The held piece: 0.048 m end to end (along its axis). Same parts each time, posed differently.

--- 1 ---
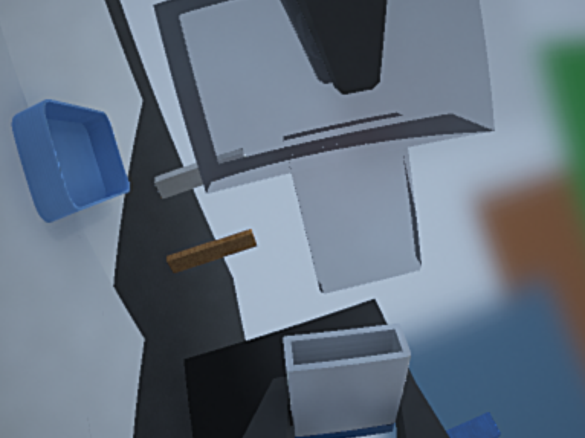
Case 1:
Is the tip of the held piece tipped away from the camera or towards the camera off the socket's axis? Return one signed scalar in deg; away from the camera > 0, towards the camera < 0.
-7
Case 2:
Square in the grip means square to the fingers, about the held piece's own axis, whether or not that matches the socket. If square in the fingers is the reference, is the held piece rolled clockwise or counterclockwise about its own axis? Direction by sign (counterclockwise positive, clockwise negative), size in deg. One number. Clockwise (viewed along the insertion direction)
0
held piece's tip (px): (370, 277)
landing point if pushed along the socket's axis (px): (365, 331)
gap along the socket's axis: 13 mm

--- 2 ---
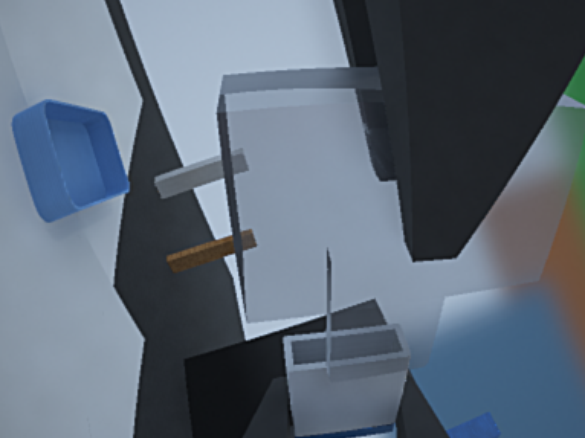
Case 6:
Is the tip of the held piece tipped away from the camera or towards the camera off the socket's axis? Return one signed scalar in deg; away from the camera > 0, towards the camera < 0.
0
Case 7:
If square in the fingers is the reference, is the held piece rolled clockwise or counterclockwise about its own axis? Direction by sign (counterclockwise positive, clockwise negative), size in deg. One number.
5
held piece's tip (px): (377, 368)
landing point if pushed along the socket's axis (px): (377, 369)
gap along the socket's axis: 0 mm

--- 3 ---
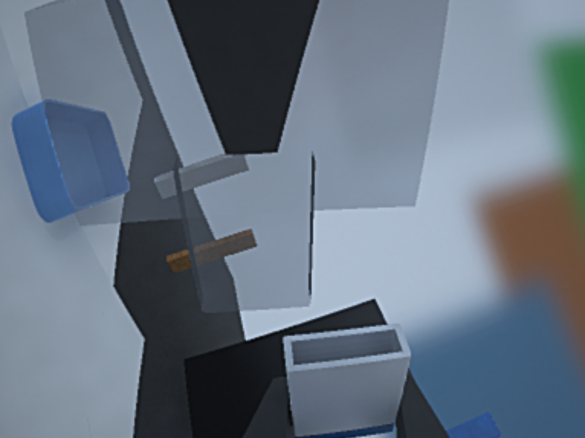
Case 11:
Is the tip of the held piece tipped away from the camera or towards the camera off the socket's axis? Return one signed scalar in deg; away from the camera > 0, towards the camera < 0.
4
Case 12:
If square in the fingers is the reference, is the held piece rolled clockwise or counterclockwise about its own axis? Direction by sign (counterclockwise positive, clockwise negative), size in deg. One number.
0
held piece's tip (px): (256, 303)
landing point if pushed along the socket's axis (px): (263, 351)
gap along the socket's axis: 12 mm

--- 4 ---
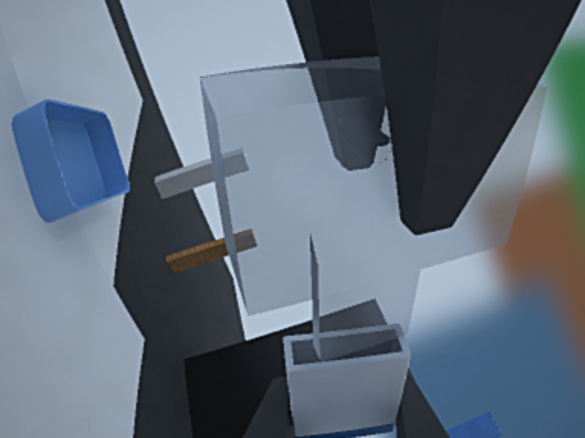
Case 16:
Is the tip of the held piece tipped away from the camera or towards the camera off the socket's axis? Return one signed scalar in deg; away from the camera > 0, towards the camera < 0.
3
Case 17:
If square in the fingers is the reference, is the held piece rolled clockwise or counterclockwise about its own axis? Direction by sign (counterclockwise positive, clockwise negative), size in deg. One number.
0
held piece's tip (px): (361, 342)
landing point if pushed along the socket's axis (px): (361, 343)
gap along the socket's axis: 0 mm

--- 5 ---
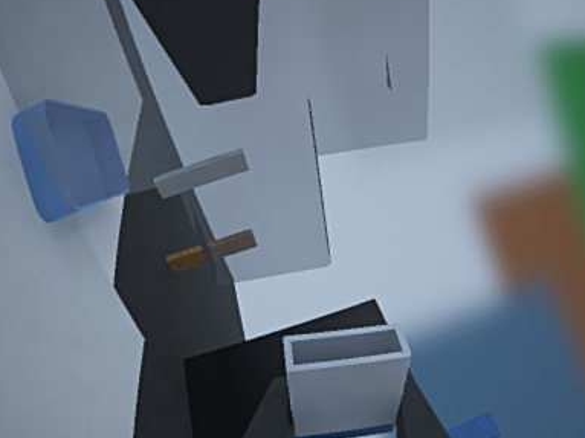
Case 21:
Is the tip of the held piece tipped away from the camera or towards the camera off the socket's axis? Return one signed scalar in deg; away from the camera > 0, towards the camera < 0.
8
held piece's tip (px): (273, 268)
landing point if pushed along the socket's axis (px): (282, 350)
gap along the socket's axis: 19 mm

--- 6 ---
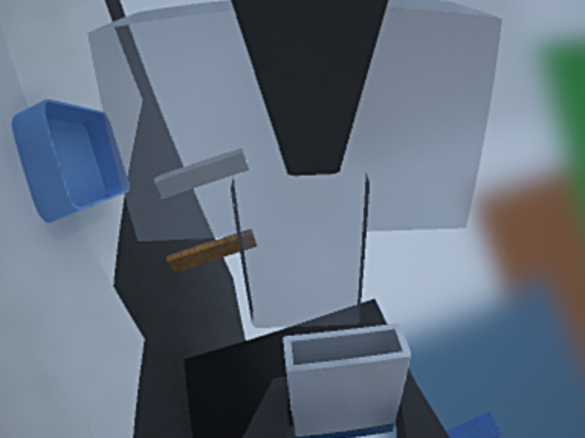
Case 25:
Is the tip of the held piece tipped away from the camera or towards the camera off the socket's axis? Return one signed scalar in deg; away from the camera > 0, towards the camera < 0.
2
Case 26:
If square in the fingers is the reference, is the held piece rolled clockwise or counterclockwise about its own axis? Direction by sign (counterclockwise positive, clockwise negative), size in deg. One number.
0
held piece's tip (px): (305, 319)
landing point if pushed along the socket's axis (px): (307, 353)
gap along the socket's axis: 9 mm

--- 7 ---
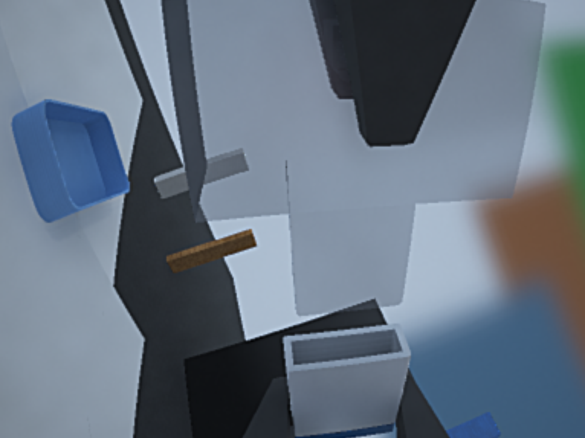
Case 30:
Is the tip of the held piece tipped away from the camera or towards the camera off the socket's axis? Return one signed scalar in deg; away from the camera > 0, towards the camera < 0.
0
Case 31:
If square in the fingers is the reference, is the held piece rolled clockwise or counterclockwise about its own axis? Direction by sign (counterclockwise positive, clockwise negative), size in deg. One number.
0
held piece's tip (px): (348, 304)
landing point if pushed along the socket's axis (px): (346, 346)
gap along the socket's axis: 11 mm

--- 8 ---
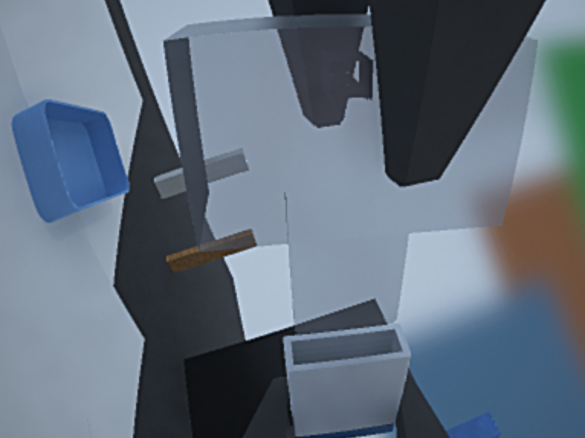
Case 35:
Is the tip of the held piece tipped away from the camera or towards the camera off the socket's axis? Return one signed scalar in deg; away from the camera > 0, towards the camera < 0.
0
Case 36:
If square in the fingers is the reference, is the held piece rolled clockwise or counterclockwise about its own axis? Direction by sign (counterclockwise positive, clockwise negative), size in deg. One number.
-19
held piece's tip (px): (345, 322)
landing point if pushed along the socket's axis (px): (344, 346)
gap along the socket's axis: 6 mm
